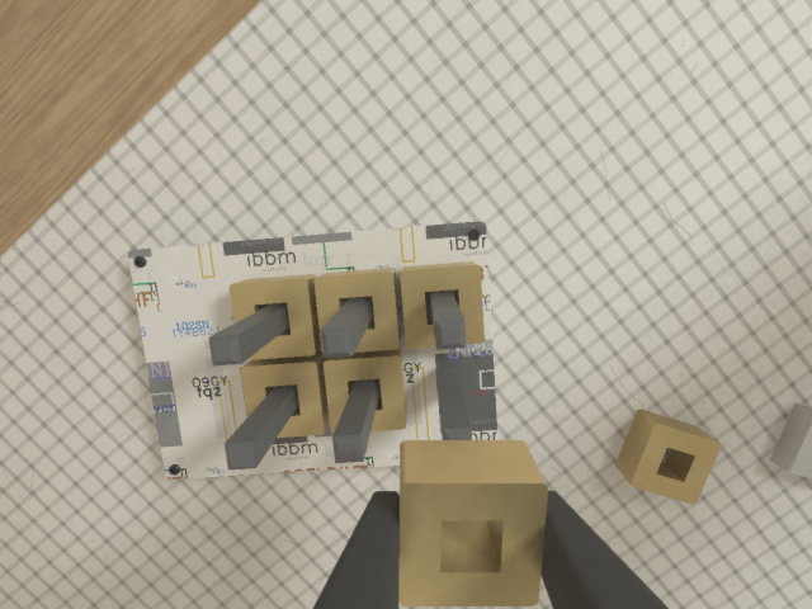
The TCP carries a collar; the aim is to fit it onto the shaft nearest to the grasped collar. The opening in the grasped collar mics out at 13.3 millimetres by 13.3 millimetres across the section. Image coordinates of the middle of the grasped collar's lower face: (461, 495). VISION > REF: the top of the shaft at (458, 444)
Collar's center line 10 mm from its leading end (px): (466, 522)
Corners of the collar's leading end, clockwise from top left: (399, 439), (527, 439), (519, 548), (399, 548)
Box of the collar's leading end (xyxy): [399, 439, 527, 548]
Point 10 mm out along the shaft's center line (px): (460, 460)
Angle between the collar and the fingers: 0 degrees
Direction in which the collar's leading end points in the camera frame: [-0.01, -0.24, 0.97]
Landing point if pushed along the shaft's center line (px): (454, 450)
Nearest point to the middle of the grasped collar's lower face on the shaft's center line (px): (466, 489)
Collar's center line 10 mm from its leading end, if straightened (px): (465, 519)
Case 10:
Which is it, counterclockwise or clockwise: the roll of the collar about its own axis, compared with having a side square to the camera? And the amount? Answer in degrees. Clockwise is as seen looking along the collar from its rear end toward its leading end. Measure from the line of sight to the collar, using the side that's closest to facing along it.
12 degrees clockwise
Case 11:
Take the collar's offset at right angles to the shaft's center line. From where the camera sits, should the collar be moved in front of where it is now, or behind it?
in front
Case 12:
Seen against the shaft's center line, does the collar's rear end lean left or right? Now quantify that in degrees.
1 degree right
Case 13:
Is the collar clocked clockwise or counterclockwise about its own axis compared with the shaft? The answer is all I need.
Clockwise
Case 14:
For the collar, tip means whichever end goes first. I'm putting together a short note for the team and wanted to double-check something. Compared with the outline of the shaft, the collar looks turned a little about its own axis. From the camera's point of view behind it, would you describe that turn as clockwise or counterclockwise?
Clockwise
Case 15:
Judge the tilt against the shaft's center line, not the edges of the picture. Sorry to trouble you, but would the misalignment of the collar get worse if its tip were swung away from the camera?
No
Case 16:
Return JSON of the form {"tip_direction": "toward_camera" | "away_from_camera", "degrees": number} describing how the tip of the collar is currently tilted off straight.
{"tip_direction": "toward_camera", "degrees": 5}
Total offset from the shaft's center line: 2.2 mm
